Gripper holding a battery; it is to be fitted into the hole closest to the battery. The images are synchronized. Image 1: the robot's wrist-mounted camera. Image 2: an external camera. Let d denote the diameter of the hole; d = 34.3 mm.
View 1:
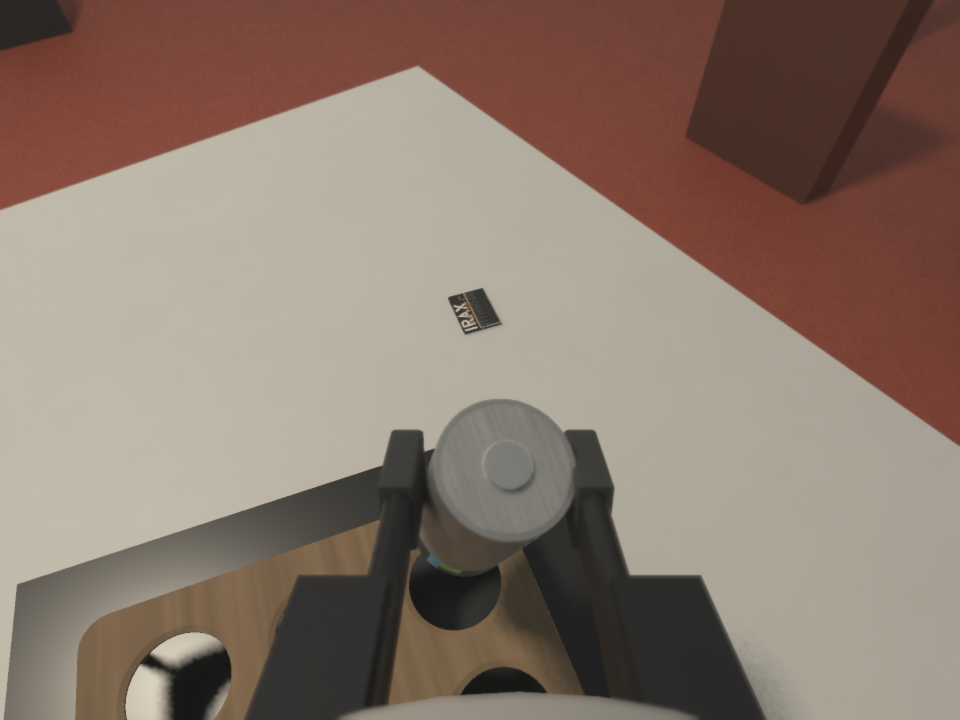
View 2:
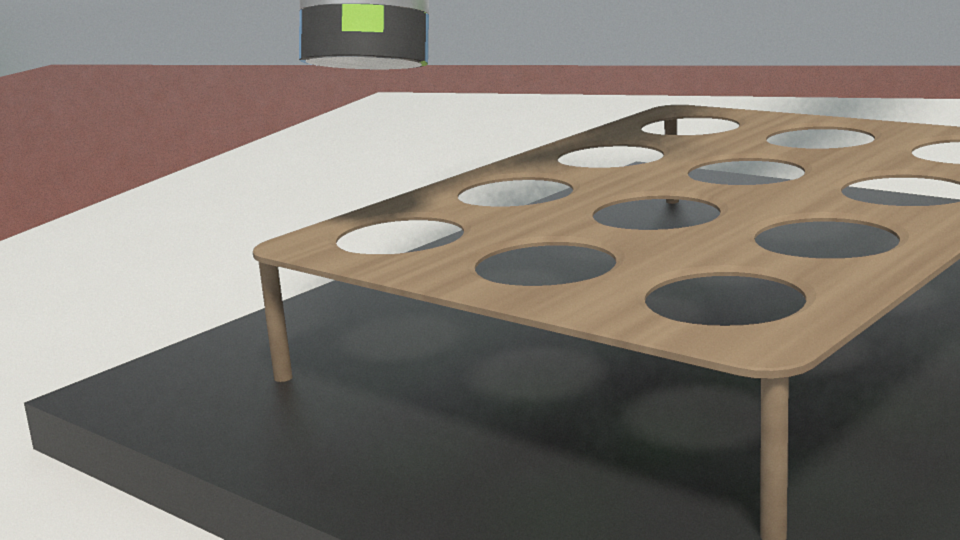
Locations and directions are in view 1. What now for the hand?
Swing the battery's rear end 9 degrees left and 13 degrees farther from the camera, pivoting on its leading end. Shift the battery 5 mm left and 3 mm closer to the camera. Then slide it straight in.
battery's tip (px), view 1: [464, 521]
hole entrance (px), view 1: [455, 580]
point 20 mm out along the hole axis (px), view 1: [453, 561]
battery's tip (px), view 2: [363, 63]
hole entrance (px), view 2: [399, 231]
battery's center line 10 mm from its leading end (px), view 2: [364, 24]
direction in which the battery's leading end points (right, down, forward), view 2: [-0.02, 1.00, 0.06]
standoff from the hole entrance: 45 mm
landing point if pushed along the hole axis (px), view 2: [380, 231]
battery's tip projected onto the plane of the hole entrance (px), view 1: [466, 570]
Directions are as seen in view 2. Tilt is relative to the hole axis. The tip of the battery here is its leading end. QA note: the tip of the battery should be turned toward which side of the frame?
Right
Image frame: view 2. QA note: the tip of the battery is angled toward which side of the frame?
Left
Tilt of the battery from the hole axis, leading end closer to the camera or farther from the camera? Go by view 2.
closer
